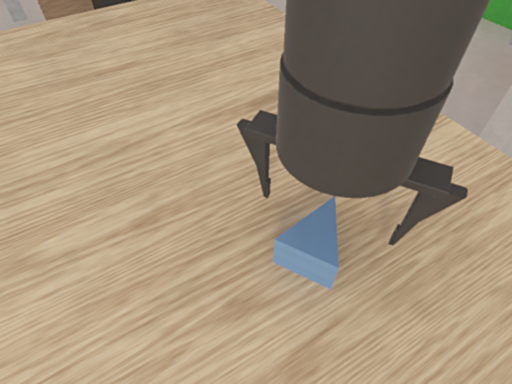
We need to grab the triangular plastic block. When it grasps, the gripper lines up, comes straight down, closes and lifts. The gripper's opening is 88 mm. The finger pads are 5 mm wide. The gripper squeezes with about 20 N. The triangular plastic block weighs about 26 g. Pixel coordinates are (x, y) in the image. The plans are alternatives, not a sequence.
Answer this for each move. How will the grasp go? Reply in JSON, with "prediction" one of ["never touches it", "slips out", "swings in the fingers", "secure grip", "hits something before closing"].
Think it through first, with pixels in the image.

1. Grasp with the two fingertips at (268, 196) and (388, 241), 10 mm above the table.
Way in: clear.
The fingers overlap it by 18 mm from their tips.
Width at the pads: 6 mm
Once gripped, the pads press on it about 20° from head-on.
Weight: about 26 g
Center of mass: (313, 244), 27 mm horizontally from the middle of where it's gripped
The pads can hold that.
Answer: {"prediction": "secure grip"}

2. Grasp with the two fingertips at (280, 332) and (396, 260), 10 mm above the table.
Way in: clear.
Between the pads: nothing. They close 6 mm to the side of it.
Answer: {"prediction": "never touches it"}
